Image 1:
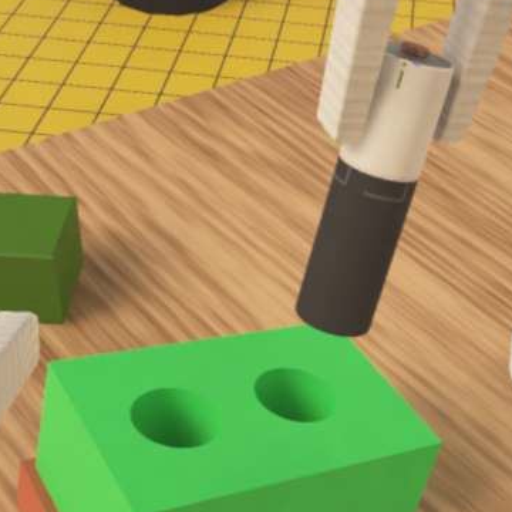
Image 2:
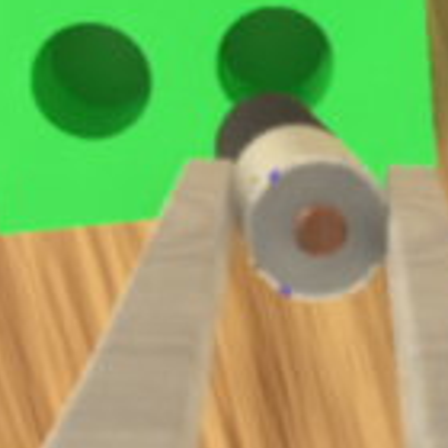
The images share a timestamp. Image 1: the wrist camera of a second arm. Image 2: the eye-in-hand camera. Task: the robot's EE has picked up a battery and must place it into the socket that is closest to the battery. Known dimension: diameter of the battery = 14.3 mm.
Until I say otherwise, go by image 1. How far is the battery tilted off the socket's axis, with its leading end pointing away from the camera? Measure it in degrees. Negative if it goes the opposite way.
-8

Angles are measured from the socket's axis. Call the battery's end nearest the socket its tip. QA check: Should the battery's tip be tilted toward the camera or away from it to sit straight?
The tip should be tilted 8° away from the camera.

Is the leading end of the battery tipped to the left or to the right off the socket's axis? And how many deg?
left, 1°

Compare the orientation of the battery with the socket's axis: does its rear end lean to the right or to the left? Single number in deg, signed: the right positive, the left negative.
1

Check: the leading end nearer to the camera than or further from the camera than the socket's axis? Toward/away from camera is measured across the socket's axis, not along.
nearer

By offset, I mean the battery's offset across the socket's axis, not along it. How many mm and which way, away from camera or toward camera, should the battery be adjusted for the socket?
5.7 mm away from the camera.

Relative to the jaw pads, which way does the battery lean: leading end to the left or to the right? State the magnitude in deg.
left, 7°
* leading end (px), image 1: (332, 319)
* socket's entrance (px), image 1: (296, 394)
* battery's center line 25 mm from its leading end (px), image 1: (370, 193)
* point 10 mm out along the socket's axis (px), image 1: (307, 354)
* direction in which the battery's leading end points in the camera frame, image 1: [-0.28, 0.87, 0.41]
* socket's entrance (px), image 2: (275, 64)
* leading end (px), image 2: (269, 147)
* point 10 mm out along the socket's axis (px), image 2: (276, 79)
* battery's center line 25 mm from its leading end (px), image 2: (290, 182)
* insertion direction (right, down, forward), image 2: [-0.11, -0.26, 0.96]
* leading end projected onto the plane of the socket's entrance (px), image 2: (267, 106)
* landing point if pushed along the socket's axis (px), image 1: (303, 414)

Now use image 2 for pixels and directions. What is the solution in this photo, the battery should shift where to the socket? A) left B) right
B
